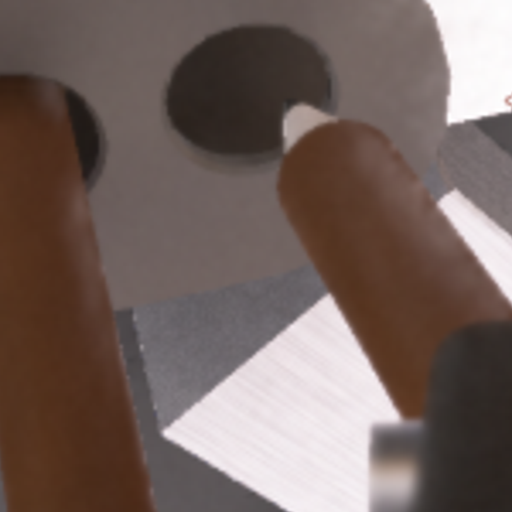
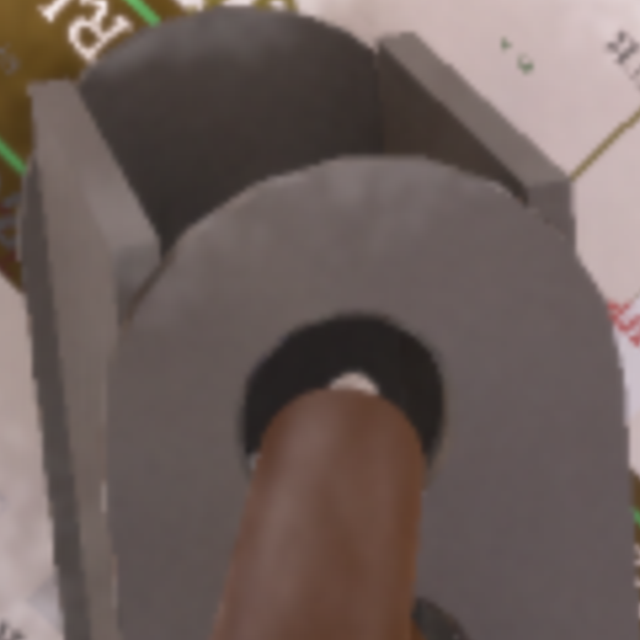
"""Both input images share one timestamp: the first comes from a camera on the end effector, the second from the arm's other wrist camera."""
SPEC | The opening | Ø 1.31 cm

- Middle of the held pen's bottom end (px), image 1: (289, 103)
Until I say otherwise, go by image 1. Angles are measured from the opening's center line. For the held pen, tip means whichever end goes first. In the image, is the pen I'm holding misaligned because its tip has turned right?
No
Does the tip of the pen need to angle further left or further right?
Further right
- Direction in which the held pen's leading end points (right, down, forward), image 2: [0.00, -0.18, 0.98]
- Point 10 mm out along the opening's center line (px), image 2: (384, 478)
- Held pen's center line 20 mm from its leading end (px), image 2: (337, 485)
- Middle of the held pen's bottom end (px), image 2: (356, 375)
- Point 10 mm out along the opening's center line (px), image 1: (276, 179)
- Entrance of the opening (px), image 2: (347, 420)
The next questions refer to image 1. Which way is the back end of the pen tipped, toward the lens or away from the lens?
Toward the lens
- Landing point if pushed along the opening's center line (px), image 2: (355, 373)
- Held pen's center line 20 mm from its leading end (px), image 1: (351, 198)
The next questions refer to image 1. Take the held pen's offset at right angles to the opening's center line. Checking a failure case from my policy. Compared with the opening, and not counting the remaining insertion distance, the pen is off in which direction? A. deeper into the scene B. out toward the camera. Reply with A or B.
A
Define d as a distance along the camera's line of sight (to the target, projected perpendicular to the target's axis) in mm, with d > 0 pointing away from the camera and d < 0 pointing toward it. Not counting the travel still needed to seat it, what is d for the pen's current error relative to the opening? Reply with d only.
1.1
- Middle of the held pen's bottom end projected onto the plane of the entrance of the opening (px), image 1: (288, 101)
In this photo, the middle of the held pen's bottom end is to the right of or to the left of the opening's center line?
Right
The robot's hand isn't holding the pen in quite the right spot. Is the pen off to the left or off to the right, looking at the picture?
It's off to the right.
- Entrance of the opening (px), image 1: (250, 101)
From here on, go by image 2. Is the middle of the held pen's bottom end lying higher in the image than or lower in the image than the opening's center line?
Higher
